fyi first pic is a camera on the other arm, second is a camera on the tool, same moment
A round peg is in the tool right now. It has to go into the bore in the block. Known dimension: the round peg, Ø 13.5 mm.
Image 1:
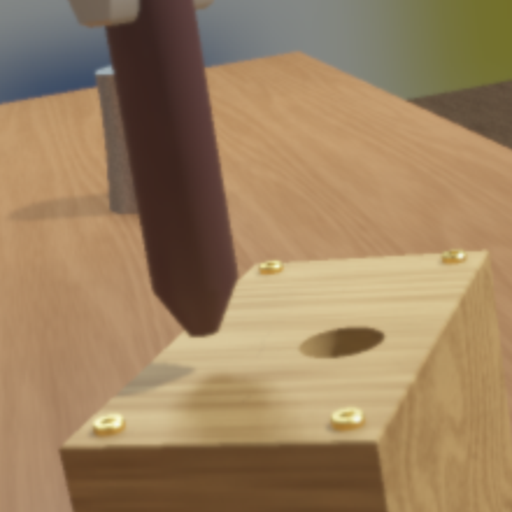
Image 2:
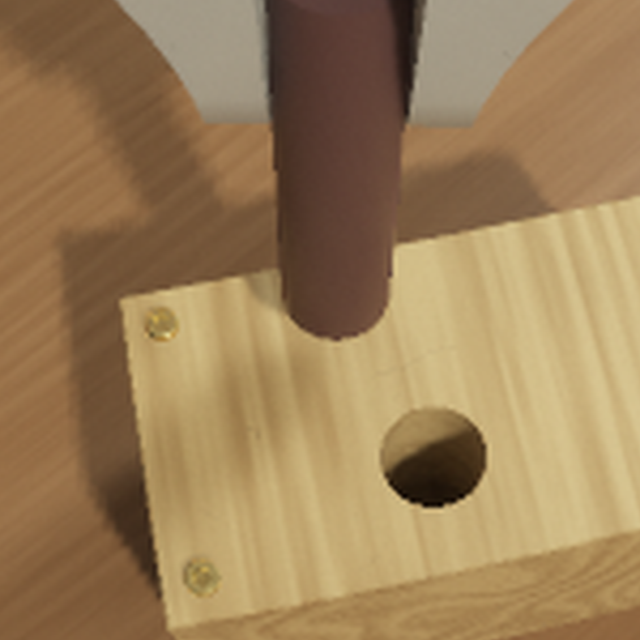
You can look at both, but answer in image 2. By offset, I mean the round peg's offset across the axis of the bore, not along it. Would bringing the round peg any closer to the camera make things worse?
No
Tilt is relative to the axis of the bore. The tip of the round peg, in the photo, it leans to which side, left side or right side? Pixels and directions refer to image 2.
left
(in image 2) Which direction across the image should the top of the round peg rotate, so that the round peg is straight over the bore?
Left
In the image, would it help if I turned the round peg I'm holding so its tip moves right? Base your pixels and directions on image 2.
Yes
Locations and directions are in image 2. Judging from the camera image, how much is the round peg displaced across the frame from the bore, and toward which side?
11.4 mm toward the left
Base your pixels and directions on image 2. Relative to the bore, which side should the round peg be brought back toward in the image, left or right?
Right
